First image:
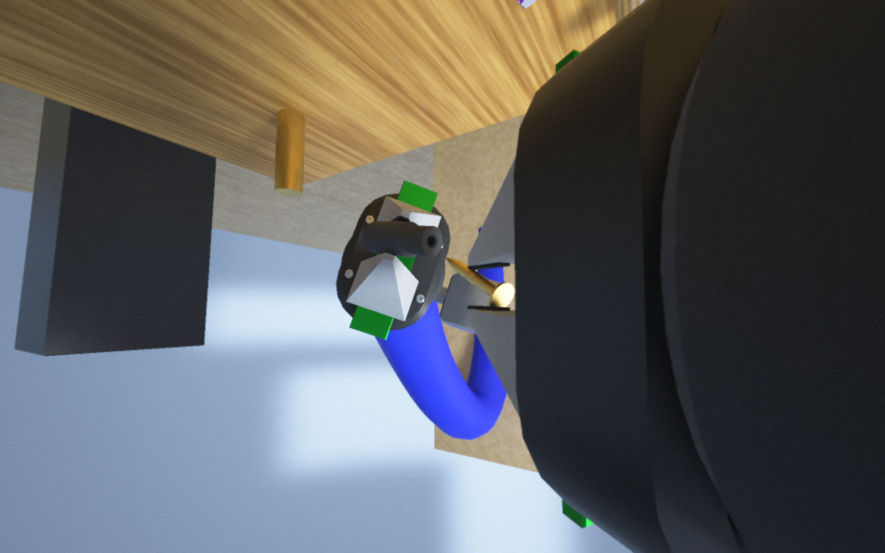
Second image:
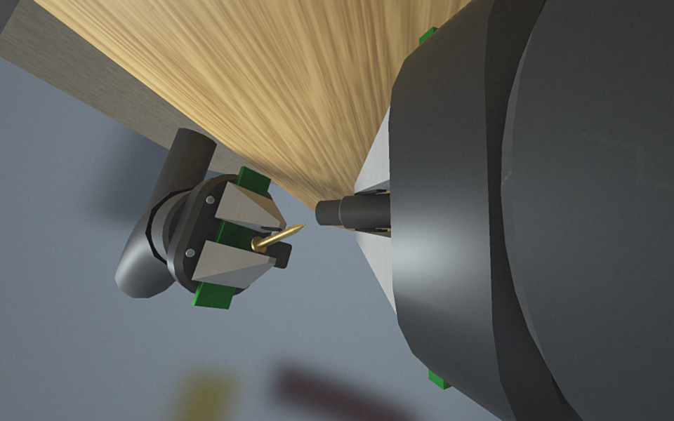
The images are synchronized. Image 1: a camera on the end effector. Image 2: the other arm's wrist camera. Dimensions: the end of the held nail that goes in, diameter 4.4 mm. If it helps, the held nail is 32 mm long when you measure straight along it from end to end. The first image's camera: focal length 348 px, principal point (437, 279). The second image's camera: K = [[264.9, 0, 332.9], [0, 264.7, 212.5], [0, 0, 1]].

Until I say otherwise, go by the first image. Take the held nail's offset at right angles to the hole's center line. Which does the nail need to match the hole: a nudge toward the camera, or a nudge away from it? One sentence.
It needs a nudge toward the camera.
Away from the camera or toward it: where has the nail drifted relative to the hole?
Away from it
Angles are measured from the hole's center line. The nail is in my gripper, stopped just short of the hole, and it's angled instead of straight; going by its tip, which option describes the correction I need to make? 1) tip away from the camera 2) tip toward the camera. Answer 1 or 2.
2
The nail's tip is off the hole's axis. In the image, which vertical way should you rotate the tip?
Down
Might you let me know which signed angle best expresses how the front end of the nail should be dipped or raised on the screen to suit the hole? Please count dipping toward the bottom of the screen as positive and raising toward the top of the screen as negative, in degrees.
+18°
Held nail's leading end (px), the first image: (446, 258)
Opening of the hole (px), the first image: (432, 241)
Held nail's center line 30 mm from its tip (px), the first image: (497, 293)
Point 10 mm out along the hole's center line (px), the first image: (451, 242)
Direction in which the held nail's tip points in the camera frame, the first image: [-0.53, -0.43, 0.73]
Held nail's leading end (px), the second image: (305, 224)
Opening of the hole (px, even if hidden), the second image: (320, 213)
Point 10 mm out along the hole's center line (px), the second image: (303, 213)
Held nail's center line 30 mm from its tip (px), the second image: (261, 244)
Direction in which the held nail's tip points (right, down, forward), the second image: [0.82, -0.37, -0.43]
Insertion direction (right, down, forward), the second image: [0.90, -0.03, -0.44]
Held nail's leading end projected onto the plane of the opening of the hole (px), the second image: (317, 224)
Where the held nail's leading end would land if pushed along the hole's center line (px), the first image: (433, 256)
